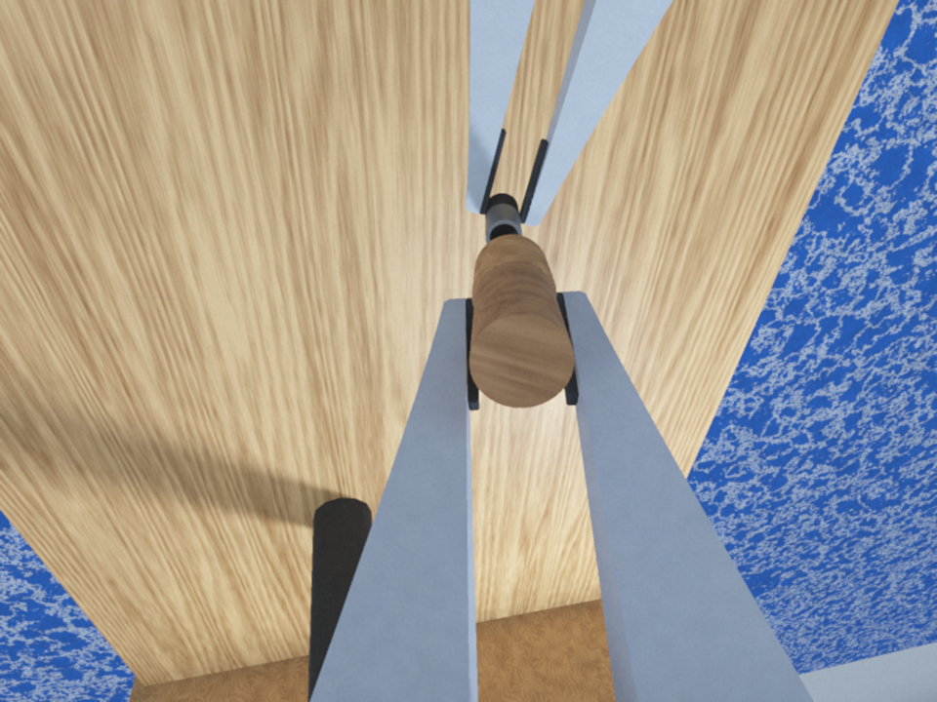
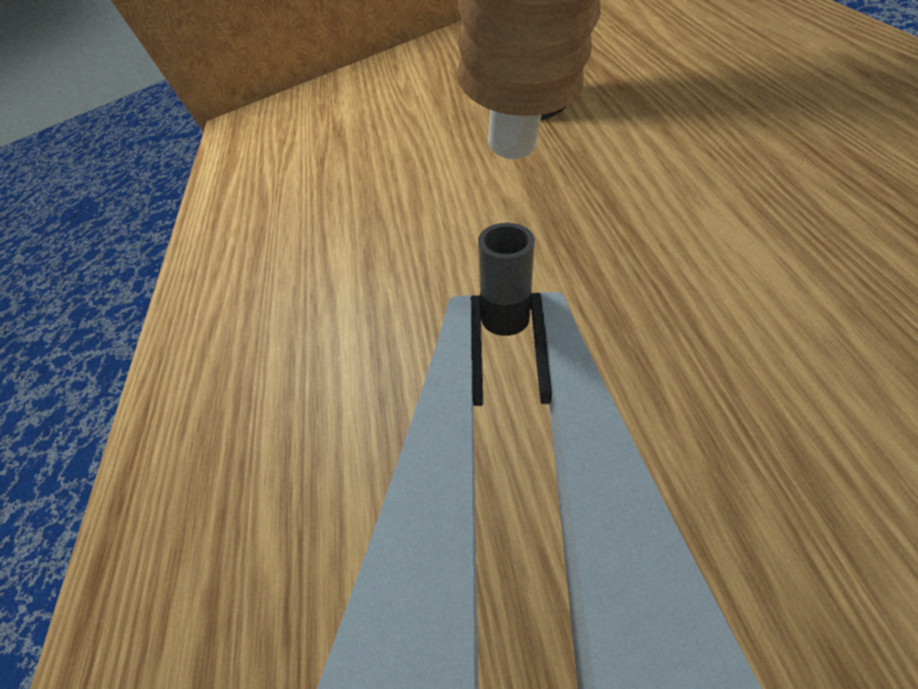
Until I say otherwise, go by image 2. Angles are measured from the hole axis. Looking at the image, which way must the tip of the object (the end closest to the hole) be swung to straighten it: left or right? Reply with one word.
right
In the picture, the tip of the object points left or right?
left
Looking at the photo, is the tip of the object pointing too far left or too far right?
It's pointing too far left.
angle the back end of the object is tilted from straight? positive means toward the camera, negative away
+10.9°
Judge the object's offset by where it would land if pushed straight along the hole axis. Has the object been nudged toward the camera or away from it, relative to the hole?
Toward it
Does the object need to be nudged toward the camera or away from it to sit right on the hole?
Away from it
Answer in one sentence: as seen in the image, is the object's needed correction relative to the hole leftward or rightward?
Its needed correction is leftward.
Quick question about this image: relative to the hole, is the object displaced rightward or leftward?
It's displaced rightward.
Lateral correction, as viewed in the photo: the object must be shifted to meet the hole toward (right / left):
Left
